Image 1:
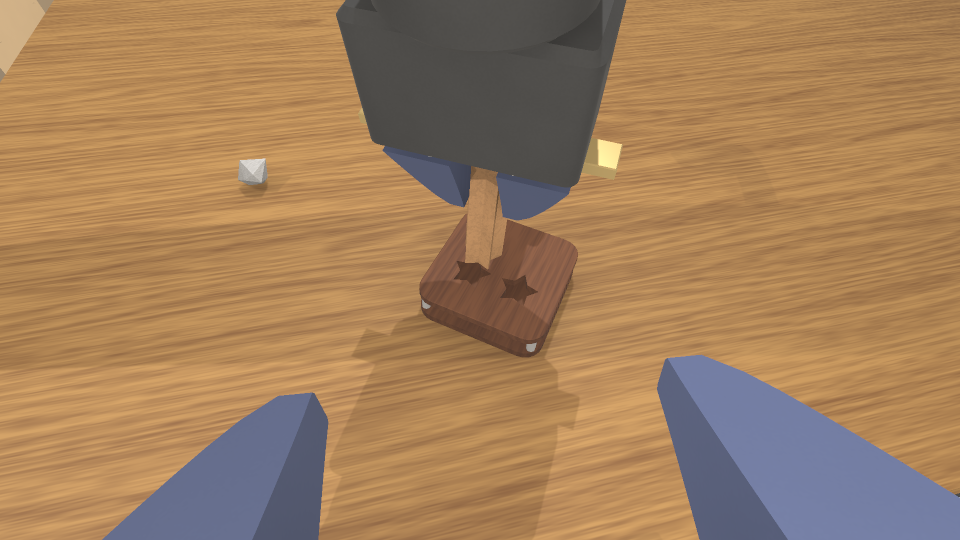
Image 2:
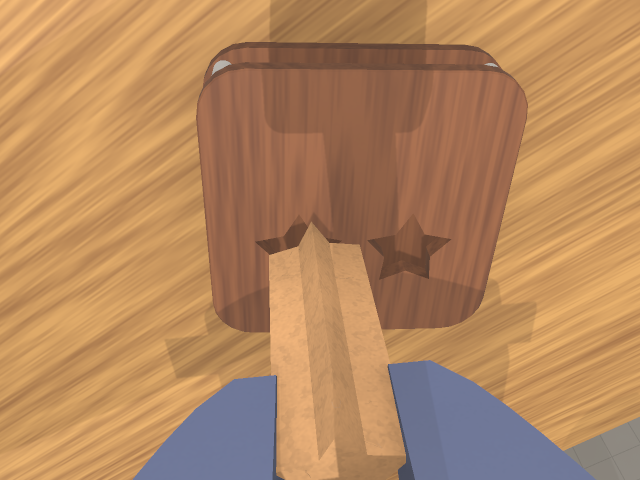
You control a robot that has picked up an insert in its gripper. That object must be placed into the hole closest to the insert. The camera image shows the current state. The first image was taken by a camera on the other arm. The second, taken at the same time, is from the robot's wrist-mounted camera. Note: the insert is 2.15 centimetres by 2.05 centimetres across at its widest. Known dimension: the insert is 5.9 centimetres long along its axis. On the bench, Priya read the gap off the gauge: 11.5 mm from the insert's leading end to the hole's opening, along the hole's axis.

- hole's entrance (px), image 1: (471, 271)
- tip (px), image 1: (481, 254)
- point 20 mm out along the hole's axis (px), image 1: (472, 249)
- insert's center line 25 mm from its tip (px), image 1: (484, 223)
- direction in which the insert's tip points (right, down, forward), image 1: [-0.06, 0.63, 0.77]
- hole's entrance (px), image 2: (298, 252)
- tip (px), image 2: (315, 262)
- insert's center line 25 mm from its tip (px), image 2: (325, 331)
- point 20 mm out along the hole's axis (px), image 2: (302, 302)
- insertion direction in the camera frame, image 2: [-0.07, -0.56, 0.82]
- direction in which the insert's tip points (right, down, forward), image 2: [-0.08, -0.53, 0.84]
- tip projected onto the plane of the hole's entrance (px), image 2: (312, 235)
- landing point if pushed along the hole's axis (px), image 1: (480, 267)
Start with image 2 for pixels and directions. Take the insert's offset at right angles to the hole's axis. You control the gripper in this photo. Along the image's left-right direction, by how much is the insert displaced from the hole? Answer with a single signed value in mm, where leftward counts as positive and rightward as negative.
-4.0 mm
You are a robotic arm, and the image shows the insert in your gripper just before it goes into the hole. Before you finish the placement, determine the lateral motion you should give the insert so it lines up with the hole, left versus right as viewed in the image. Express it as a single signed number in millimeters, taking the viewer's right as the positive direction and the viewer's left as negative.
-4.0 mm
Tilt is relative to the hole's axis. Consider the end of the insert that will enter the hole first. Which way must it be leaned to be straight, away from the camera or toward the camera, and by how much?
Toward the camera, 2°
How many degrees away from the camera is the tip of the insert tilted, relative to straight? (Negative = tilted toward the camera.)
2°
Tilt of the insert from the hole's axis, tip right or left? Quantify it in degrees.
1° left
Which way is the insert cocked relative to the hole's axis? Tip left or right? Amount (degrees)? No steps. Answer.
1° left
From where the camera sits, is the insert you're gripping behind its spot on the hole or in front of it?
In front
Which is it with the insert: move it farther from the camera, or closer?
Move it farther from the camera, 5.1 mm.
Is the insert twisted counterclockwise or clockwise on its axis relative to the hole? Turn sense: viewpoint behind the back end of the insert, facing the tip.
counterclockwise
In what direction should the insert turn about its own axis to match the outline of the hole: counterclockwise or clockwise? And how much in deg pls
6° clockwise
